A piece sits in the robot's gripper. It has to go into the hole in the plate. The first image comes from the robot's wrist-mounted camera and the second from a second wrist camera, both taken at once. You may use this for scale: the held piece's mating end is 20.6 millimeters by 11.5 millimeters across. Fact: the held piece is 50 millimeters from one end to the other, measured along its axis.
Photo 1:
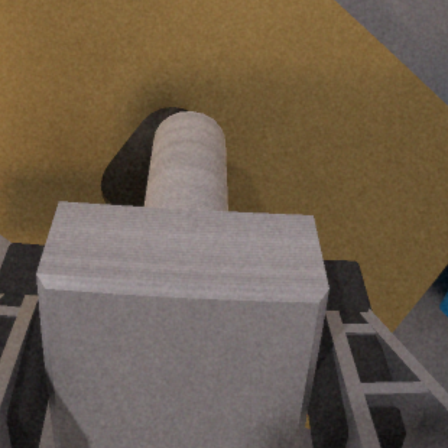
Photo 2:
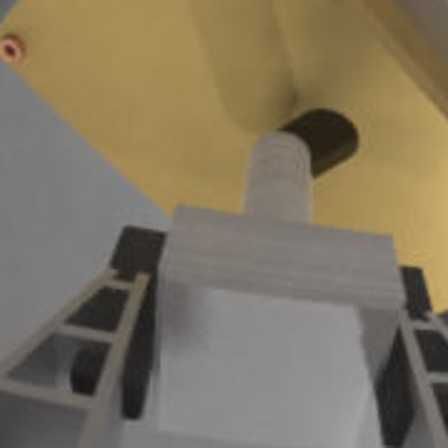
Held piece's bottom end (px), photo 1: x=188, y=169
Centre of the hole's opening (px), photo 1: x=154, y=165
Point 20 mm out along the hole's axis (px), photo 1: x=174, y=198
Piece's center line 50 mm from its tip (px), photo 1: x=178, y=392
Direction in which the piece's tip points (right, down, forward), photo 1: [-0.08, -0.39, 0.92]
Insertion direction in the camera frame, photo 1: [-0.29, -0.16, 0.94]
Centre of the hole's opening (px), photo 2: x=308, y=147
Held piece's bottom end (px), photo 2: x=275, y=181
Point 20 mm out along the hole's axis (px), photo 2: x=283, y=217
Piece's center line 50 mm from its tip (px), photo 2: x=267, y=376
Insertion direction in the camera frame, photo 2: [0.17, -0.56, 0.81]
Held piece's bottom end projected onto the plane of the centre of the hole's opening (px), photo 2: x=288, y=149
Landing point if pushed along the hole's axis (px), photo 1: x=177, y=154

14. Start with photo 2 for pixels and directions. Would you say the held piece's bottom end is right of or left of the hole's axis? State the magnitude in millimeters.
Left, 3.7 mm

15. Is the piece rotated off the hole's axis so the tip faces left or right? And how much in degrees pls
Left, 9.3°

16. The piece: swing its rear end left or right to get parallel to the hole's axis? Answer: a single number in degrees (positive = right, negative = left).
-9.3

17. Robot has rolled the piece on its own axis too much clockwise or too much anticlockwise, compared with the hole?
anticlockwise

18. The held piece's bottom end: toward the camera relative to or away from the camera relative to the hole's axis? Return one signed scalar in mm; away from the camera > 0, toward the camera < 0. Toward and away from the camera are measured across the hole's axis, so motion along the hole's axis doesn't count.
2.3

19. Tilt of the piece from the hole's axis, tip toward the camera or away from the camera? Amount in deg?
Away, 15.7°

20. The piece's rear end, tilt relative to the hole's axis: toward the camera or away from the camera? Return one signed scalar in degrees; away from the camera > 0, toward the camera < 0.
-15.7

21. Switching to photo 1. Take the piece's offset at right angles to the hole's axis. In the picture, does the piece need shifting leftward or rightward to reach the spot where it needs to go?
It needs shifting leftward.

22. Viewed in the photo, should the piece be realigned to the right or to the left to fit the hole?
Left

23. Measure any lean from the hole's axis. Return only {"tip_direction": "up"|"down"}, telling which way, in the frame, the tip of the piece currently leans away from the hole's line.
{"tip_direction": "up"}

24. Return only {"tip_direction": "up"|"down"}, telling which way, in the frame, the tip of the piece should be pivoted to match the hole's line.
{"tip_direction": "down"}
